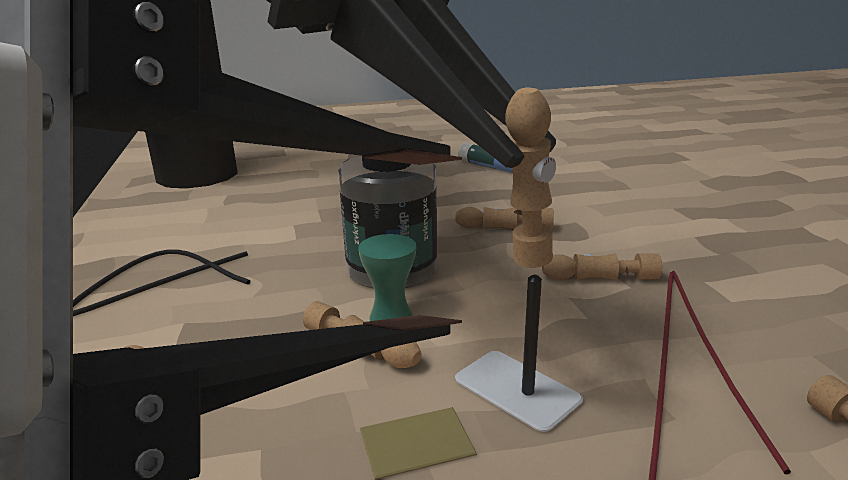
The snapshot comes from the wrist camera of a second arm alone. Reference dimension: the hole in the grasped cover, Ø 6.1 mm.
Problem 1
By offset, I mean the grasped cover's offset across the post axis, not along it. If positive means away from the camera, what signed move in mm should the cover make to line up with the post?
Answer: -2.6 mm
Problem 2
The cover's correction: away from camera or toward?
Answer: Toward the camera.
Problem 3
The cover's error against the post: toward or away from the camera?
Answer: Away
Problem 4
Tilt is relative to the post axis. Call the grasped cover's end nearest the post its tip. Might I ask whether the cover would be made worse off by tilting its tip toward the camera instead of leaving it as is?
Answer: No
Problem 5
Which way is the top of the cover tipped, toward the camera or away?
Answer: toward
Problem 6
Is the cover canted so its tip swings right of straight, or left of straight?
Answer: Right
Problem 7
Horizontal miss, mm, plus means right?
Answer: -1.2 mm
